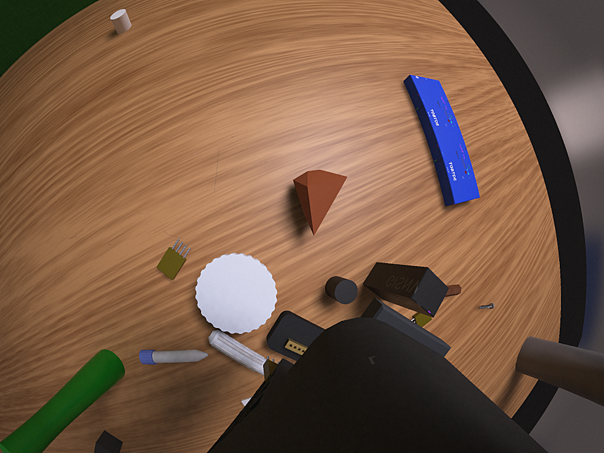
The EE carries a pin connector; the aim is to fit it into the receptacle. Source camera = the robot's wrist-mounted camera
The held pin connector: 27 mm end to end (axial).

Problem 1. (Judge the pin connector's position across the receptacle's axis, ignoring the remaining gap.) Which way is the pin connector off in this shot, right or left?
It's off to the left.
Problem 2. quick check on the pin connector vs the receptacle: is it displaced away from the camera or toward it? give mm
toward the camera, 12 mm
